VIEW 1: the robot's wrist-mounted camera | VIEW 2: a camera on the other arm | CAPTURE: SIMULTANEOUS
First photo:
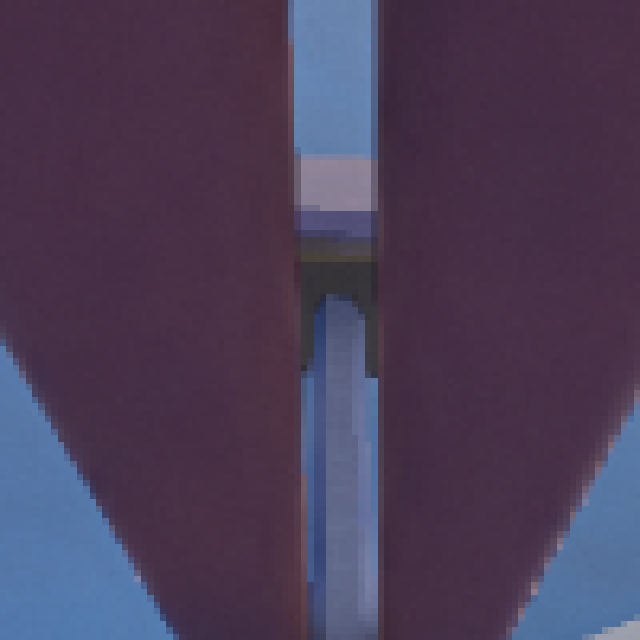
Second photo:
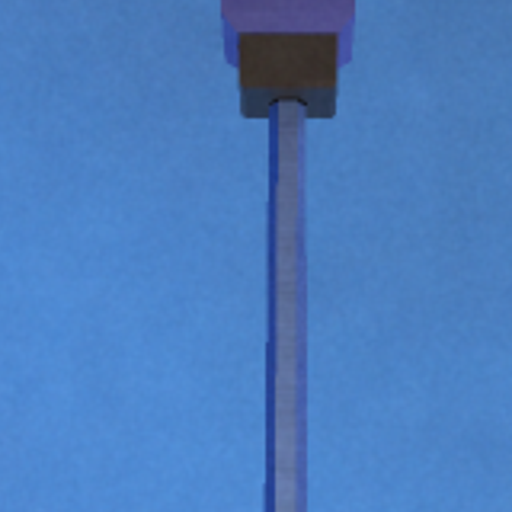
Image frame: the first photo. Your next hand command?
It's lined up and straight, so push it straight in.
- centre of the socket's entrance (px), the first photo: (338, 317)
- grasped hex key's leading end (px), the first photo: (338, 316)
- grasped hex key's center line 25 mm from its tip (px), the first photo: (340, 431)
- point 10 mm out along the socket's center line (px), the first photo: (340, 359)
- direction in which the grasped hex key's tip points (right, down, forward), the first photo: [0.00, -0.32, 0.95]
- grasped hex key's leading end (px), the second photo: (287, 105)
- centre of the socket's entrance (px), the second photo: (288, 103)
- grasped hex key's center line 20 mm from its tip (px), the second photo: (286, 350)
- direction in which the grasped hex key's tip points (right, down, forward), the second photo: [0.00, -0.86, 0.51]
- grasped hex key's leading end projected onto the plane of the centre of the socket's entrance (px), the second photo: (287, 103)
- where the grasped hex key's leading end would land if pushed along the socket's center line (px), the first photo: (338, 316)
